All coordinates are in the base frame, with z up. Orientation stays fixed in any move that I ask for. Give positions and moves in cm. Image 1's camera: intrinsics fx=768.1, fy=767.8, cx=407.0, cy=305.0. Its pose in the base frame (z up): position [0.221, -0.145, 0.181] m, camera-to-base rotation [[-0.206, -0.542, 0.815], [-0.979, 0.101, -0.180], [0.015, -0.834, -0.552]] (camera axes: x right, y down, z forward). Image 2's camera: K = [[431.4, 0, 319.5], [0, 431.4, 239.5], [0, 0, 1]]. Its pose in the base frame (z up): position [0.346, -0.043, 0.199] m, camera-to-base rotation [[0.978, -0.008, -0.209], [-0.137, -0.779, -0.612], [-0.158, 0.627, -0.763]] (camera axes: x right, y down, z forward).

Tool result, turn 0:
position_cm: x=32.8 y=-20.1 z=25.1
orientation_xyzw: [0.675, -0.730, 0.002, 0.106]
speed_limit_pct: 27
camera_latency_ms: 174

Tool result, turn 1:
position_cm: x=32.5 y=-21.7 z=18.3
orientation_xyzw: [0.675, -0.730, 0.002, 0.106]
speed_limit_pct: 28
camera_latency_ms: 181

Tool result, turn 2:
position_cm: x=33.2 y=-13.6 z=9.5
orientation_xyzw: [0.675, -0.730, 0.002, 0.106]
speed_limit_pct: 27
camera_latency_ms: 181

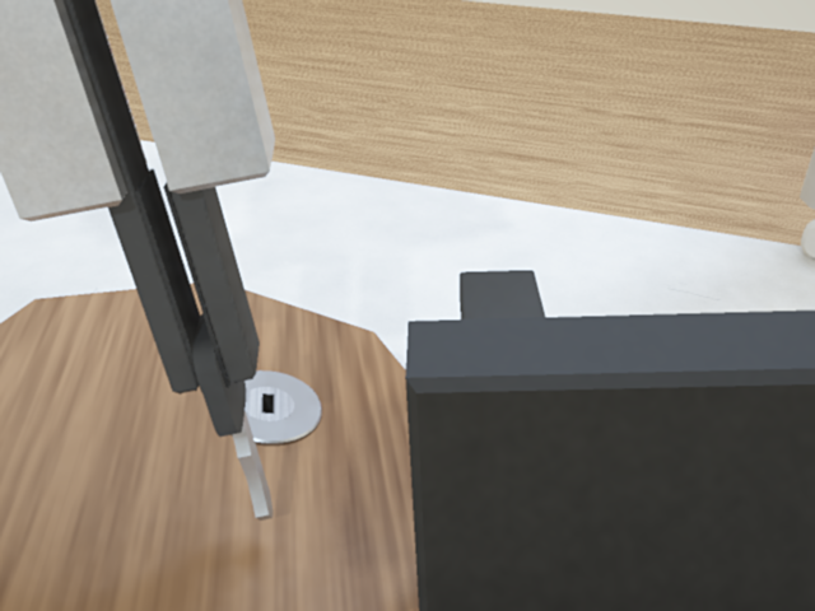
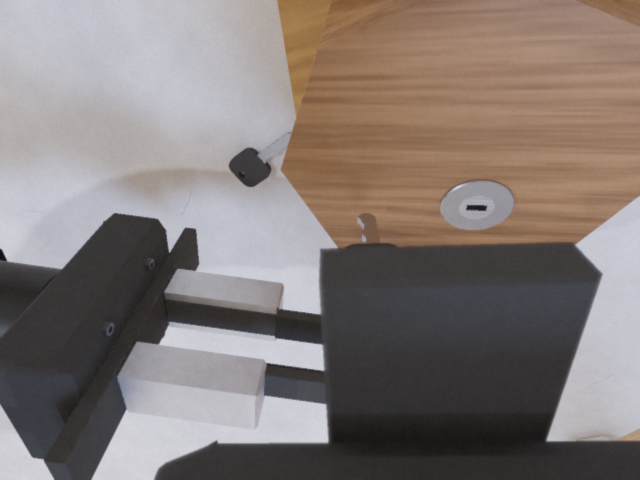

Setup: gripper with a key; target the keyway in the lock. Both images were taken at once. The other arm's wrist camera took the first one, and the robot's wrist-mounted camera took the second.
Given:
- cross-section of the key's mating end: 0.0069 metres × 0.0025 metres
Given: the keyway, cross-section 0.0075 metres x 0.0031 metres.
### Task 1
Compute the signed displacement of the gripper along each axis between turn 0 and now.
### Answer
x=0.4 y=6.5 z=-15.6
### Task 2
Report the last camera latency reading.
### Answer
181 ms
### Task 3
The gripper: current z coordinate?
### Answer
9.5
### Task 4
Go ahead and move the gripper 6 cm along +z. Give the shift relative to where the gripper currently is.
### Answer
x=0.0 y=0.0 z=6.0
